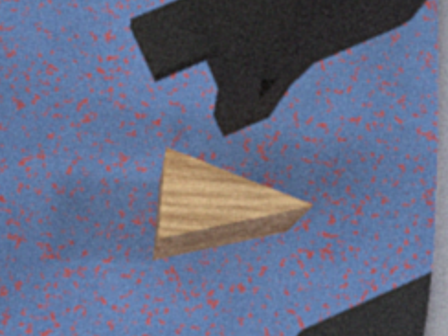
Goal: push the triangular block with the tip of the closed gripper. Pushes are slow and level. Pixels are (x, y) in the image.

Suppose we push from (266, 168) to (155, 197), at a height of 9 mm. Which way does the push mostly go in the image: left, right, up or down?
left

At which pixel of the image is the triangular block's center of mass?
(205, 211)

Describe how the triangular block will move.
It slides, and turns counterclockwise by about 30° (seen from above).
